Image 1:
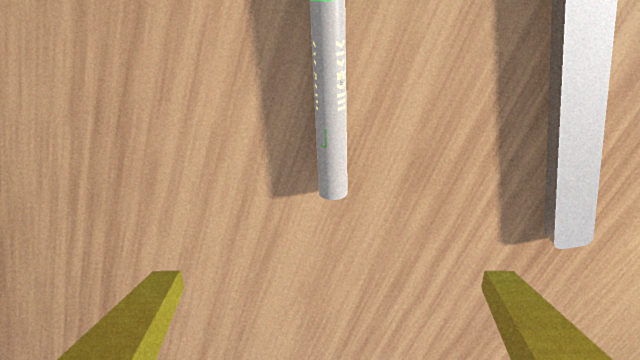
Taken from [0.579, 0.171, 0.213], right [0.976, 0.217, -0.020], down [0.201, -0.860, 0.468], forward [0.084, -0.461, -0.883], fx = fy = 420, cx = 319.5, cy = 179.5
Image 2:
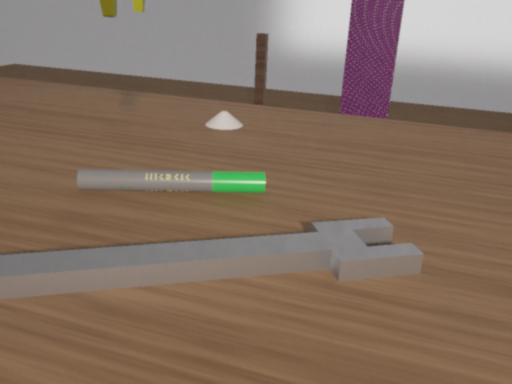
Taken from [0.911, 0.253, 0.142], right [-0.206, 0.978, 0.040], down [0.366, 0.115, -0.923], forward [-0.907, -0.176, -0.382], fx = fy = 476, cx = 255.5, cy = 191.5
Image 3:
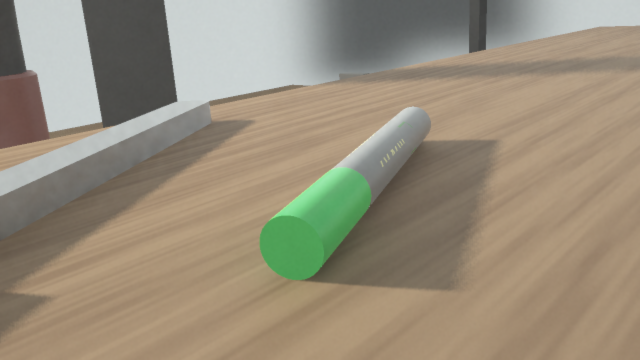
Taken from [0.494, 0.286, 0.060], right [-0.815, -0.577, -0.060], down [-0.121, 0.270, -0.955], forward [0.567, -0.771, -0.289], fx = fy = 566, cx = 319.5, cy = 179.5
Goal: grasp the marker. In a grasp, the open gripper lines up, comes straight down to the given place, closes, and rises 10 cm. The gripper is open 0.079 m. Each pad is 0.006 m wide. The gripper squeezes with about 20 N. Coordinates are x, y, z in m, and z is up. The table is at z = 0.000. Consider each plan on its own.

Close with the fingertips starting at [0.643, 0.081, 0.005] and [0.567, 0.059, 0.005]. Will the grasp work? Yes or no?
Yes

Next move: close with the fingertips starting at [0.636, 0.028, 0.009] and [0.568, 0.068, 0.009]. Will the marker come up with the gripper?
No.

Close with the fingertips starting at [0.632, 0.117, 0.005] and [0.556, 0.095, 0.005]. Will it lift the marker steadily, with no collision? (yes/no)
yes

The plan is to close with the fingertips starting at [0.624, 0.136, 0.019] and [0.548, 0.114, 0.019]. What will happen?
The fingers miss it, and close on air.

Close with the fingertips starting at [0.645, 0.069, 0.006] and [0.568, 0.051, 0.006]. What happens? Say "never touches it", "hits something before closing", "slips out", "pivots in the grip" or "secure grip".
secure grip

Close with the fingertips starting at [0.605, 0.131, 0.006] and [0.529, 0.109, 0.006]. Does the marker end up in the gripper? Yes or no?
Yes

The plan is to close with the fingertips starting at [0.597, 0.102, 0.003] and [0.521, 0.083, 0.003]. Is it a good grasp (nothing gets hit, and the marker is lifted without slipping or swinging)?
No

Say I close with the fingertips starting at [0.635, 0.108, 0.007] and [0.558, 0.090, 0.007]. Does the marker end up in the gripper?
Yes.
